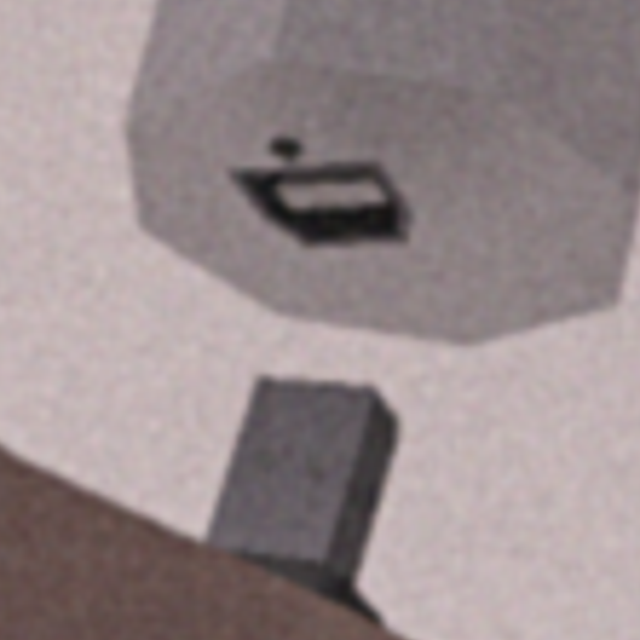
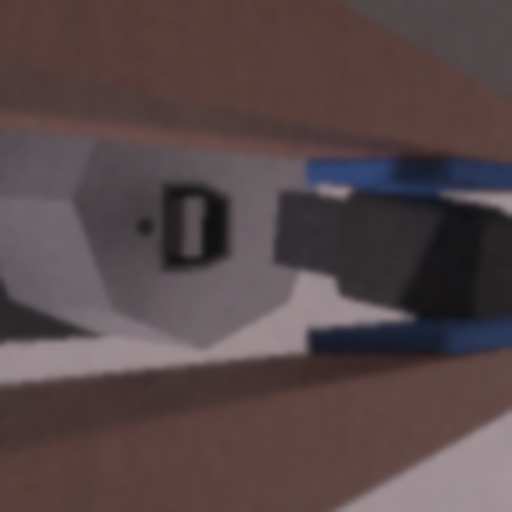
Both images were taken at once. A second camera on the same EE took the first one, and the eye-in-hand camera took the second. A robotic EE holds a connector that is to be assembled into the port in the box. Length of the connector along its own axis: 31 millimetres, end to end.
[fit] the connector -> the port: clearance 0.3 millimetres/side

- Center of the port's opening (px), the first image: (329, 205)
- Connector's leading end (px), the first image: (338, 406)
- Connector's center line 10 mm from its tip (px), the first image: (292, 556)
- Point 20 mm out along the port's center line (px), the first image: (266, 504)
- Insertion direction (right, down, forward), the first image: [0.16, -0.94, 0.29]
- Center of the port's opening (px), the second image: (197, 227)
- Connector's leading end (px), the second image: (300, 227)
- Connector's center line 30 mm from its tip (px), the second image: (499, 269)
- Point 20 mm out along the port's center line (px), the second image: (315, 234)
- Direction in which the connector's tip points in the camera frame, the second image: [-0.77, -0.15, 0.62]
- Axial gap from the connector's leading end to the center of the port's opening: 10.8 mm
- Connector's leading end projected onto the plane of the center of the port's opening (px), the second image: (239, 223)
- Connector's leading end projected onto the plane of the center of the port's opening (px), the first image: (369, 253)

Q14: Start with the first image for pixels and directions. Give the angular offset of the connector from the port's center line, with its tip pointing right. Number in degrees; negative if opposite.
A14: 5

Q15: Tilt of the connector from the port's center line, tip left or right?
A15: Right

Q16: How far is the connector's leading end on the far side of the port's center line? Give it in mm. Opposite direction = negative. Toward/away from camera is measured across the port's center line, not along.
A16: 4.9
